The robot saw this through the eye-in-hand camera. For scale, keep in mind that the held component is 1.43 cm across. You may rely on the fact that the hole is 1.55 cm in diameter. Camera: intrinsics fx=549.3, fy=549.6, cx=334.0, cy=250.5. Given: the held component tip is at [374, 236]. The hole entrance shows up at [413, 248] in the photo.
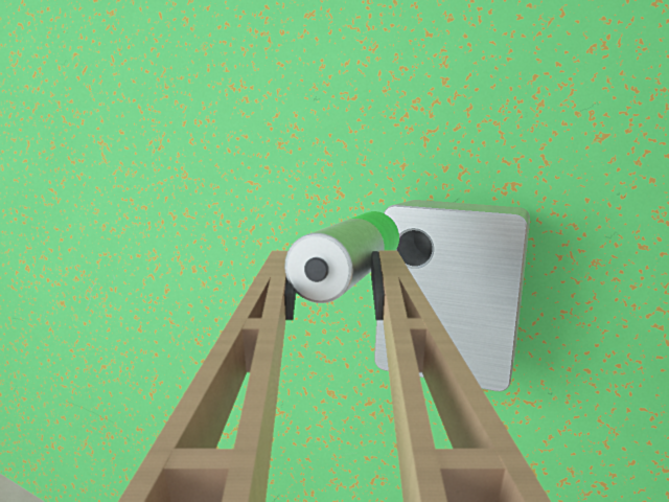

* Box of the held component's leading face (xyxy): [350, 211, 399, 260]
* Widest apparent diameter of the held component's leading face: 50 px
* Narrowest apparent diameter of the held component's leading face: 48 px
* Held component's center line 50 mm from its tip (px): [317, 268]
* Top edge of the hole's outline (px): [414, 230]
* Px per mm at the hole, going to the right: 2.3
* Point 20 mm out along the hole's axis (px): [402, 255]
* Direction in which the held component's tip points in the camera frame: [0.30, -0.16, 0.94]
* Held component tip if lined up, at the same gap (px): [353, 286]
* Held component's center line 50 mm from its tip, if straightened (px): [302, 266]
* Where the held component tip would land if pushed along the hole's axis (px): [429, 213]
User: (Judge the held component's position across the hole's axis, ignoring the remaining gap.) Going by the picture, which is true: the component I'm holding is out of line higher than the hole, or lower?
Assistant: higher
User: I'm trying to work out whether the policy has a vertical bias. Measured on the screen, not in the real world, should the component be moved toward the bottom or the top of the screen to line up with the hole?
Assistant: Bottom
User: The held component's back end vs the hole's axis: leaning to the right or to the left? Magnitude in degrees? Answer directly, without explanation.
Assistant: Right, 4°
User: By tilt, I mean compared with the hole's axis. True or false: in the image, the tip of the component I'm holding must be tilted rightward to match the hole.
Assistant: True
